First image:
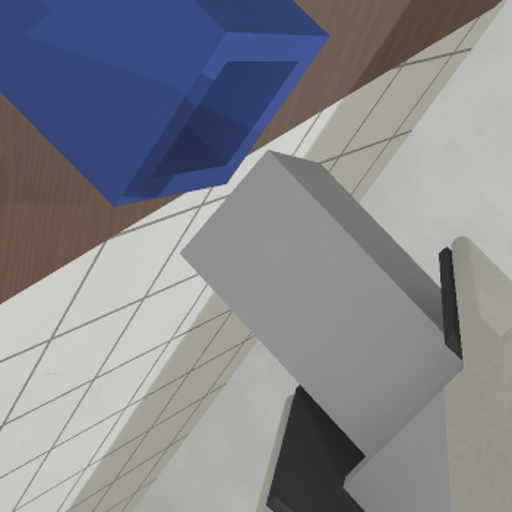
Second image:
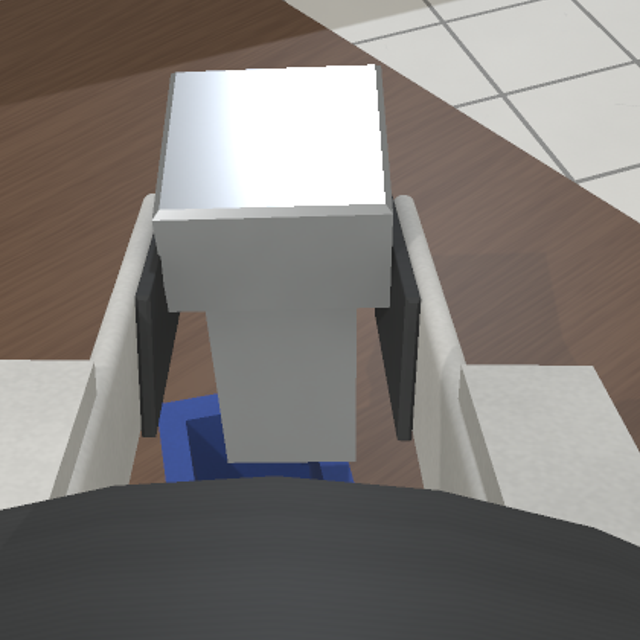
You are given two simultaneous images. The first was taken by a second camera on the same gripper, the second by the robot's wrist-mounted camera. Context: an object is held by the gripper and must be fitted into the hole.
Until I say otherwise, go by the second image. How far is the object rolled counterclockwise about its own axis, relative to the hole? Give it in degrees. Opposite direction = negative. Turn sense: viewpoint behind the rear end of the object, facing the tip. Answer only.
-11

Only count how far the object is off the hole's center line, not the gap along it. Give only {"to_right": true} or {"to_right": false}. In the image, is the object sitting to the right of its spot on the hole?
{"to_right": true}

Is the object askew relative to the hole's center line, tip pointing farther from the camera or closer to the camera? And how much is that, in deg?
farther, 3 deg

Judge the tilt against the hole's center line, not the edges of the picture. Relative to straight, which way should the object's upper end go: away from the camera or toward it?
Its upper end should go away from the camera.
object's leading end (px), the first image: [252, 206]
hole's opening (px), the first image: [226, 118]
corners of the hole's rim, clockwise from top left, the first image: [226, 61], [299, 61], [226, 165], [150, 178]
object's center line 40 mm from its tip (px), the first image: [412, 376]
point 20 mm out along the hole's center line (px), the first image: [309, 199]
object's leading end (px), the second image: [291, 409]
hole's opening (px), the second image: [254, 457]
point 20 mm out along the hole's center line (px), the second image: [244, 391]
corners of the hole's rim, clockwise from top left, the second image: [185, 420], [303, 399], [328, 497], [200, 521]
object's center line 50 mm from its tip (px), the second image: [278, 215]
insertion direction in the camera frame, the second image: [0.09, 0.71, 0.70]
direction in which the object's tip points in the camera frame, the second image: [0.07, 0.68, 0.73]
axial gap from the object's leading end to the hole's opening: 13 mm
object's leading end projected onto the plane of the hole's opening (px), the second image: [295, 451]
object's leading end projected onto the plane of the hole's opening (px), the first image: [200, 154]
